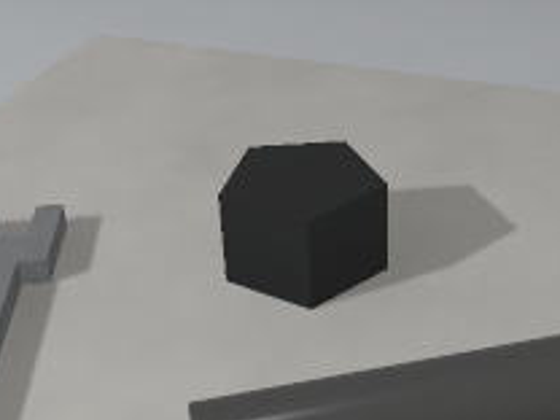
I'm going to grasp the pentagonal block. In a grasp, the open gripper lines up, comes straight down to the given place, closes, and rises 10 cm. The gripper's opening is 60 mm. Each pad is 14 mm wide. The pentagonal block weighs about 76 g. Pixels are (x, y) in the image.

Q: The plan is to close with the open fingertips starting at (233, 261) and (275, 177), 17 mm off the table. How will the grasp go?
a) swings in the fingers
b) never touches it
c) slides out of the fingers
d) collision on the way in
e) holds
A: e
